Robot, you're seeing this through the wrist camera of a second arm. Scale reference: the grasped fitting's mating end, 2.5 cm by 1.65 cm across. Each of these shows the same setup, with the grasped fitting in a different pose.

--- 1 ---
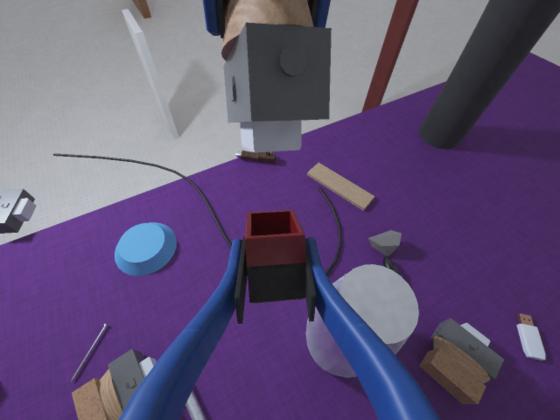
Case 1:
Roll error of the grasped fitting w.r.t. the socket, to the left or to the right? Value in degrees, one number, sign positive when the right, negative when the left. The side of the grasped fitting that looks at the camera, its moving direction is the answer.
11
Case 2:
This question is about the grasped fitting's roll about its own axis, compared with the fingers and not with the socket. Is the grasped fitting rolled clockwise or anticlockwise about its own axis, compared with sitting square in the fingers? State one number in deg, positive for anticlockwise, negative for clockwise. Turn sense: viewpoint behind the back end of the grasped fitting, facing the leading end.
8
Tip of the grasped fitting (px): (268, 148)
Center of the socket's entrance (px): (272, 222)
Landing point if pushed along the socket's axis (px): (271, 218)
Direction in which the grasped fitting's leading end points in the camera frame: [0.03, 0.95, 0.30]

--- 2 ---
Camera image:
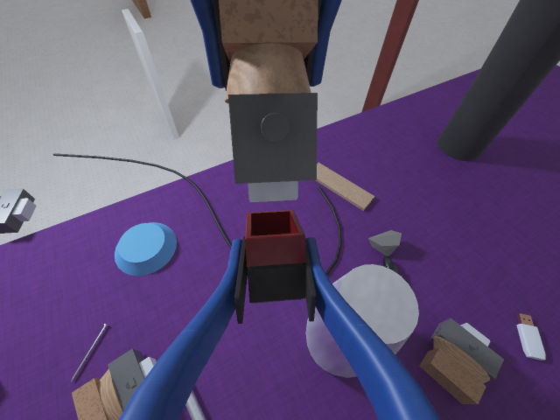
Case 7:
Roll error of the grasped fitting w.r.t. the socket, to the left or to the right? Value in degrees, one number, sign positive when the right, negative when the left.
0
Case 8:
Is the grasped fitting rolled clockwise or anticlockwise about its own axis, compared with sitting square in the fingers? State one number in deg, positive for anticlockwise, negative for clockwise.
0
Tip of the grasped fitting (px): (271, 192)
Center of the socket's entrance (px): (272, 222)
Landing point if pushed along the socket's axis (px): (272, 222)
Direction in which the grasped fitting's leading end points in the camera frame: [0.03, 0.95, 0.30]

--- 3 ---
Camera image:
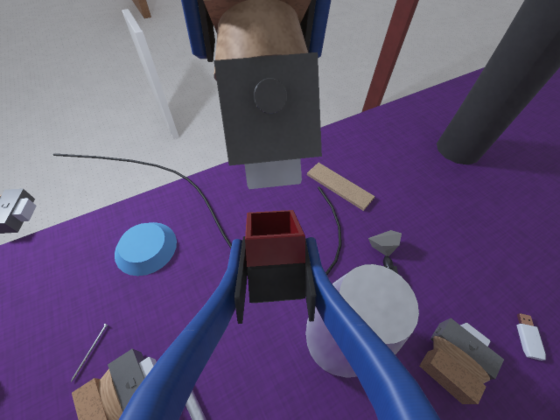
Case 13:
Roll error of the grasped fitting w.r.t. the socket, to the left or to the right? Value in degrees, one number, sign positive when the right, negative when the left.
0
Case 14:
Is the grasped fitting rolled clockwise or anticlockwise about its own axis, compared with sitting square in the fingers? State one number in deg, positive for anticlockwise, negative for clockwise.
0
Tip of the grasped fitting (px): (272, 178)
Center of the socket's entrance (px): (272, 222)
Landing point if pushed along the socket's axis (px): (274, 229)
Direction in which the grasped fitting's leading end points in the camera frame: [0.09, 0.95, 0.31]

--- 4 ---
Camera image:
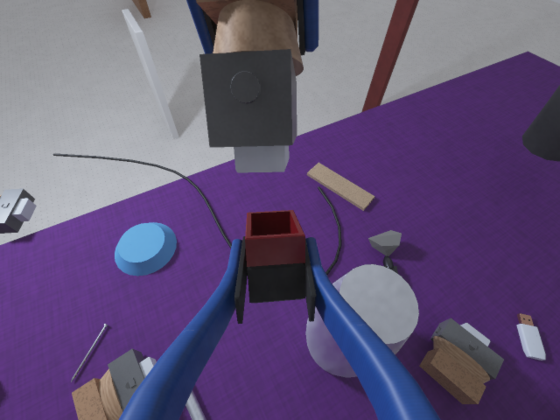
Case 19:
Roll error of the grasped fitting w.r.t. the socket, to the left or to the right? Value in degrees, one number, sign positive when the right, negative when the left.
-10
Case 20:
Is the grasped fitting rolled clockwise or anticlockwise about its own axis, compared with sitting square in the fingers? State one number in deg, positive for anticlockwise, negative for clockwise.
4
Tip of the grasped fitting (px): (265, 166)
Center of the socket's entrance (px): (272, 222)
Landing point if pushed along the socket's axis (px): (267, 221)
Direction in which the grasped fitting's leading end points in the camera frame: [0.03, 0.95, 0.31]

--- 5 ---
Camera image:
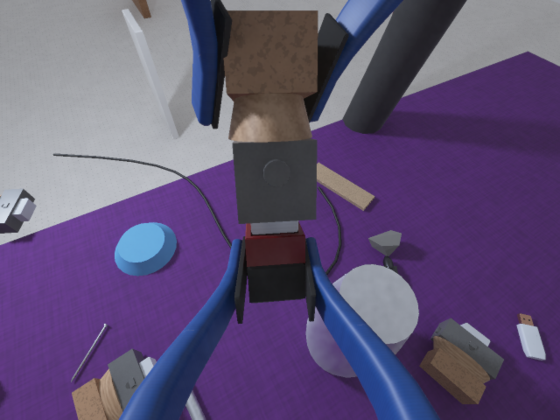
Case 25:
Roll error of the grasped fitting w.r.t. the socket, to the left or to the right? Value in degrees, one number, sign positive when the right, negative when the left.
0
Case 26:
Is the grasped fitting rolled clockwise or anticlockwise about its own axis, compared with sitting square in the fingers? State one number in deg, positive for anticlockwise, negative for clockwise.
-23
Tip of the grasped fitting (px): (272, 221)
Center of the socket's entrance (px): (272, 222)
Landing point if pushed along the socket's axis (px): (272, 222)
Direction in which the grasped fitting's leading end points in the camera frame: [0.03, 0.95, 0.30]
